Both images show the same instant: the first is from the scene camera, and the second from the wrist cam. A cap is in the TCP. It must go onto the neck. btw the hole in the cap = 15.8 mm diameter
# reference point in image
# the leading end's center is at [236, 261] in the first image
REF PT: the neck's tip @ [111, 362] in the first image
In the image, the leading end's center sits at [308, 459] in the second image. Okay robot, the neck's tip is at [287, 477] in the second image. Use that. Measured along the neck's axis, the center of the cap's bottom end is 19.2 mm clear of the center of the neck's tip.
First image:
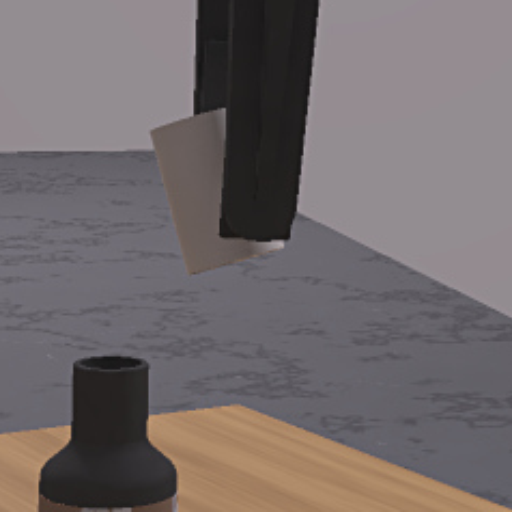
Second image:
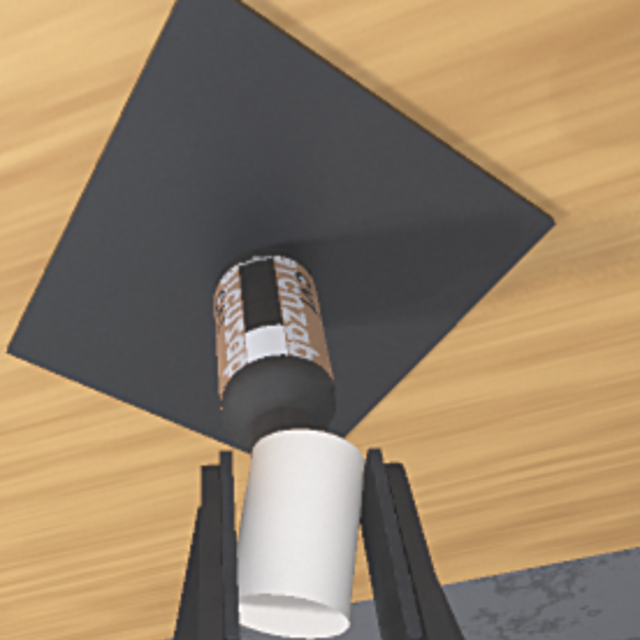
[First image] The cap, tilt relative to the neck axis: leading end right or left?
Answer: right
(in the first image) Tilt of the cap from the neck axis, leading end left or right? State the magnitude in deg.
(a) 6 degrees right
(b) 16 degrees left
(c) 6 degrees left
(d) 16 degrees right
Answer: d
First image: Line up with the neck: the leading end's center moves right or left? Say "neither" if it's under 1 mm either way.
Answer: left
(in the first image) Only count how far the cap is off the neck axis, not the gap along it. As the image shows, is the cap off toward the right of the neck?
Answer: Yes
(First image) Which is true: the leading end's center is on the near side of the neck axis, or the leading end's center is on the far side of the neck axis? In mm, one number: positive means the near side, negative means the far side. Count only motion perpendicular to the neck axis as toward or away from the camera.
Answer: -5
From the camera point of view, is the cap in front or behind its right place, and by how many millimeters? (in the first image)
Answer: Behind, 5 mm
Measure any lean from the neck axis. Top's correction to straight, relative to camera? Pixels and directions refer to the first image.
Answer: 9° toward the camera.
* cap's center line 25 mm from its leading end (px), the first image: [203, 141]
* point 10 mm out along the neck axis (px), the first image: [112, 311]
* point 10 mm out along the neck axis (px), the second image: [291, 512]
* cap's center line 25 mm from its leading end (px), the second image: [290, 589]
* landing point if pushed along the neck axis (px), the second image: [297, 388]
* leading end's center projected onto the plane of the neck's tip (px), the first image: [234, 358]
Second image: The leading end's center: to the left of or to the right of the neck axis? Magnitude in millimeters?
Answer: right, 4 mm
